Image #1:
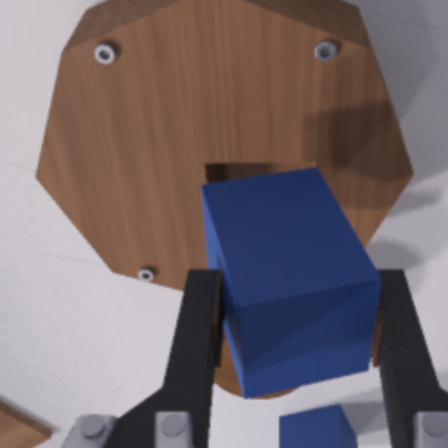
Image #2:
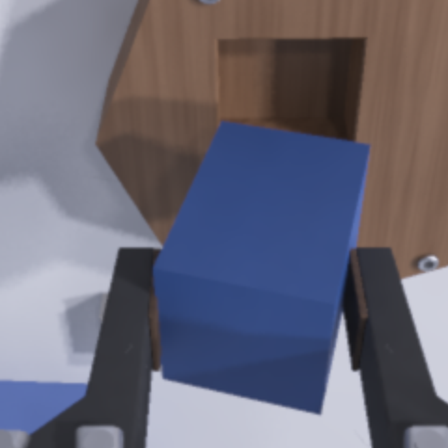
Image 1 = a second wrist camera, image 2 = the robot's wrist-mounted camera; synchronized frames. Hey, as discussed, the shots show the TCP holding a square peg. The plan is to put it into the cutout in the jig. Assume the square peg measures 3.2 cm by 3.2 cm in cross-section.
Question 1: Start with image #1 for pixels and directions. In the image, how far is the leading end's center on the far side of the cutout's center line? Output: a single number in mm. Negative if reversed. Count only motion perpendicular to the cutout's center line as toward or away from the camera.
-10.4
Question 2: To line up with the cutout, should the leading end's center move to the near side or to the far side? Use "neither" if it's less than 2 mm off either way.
Far side
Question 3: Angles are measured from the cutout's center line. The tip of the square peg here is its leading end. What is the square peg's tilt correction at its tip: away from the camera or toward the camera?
The tip needs 2° toward the camera.
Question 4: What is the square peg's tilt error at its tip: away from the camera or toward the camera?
The tip is off by 2° away from the camera.
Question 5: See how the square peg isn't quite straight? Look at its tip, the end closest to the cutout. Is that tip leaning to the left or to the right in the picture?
Left
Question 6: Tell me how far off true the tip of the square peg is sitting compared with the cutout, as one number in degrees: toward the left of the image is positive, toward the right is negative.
15°
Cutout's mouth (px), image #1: (261, 206)
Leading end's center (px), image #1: (260, 222)
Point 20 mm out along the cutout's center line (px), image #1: (260, 249)
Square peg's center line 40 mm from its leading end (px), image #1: (303, 325)
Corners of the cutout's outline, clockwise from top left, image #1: (205, 164), (315, 163), (312, 244), (213, 245)
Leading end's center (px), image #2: (290, 189)
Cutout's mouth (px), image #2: (288, 101)
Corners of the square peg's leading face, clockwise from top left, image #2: (221, 120), (370, 144), (355, 253), (222, 228)
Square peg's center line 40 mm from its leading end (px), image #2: (247, 323)
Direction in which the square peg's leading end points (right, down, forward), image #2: [0.26, -0.62, 0.74]
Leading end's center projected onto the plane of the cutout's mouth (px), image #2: (285, 137)
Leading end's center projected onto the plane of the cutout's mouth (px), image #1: (261, 180)
